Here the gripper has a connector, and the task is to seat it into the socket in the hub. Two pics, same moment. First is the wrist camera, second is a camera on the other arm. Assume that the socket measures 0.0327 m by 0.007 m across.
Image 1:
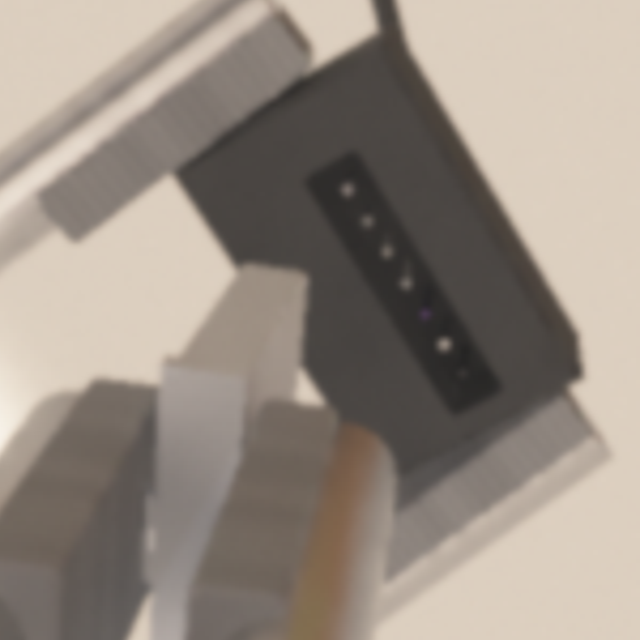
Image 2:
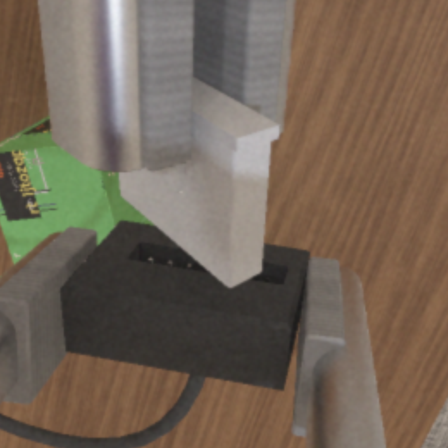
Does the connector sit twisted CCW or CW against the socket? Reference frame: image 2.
It sits twisted 37.4° CW.
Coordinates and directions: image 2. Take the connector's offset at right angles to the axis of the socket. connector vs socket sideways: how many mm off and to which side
4.4 mm, left
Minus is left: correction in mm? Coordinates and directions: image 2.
4.4 mm
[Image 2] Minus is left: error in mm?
-4.4 mm
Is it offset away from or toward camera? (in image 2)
Toward
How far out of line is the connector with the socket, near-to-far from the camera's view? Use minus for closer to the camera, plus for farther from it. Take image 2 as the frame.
-15.3 mm
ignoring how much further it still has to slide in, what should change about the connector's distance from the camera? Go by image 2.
make it farther
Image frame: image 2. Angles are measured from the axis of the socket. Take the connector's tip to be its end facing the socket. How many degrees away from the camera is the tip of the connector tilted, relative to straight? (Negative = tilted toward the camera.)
5.4°
